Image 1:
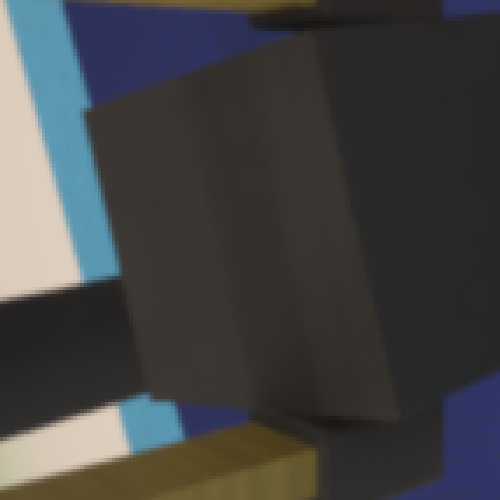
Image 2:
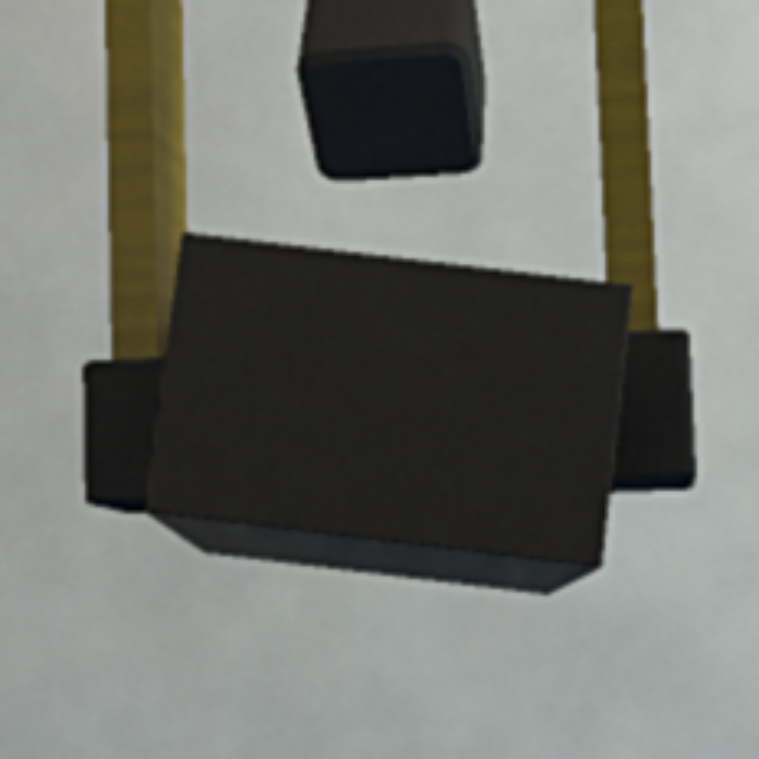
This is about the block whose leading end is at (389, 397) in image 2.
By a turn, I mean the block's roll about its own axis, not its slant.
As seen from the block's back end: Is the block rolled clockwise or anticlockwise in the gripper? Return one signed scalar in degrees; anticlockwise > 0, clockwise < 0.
9
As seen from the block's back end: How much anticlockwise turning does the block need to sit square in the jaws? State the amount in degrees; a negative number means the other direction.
-9
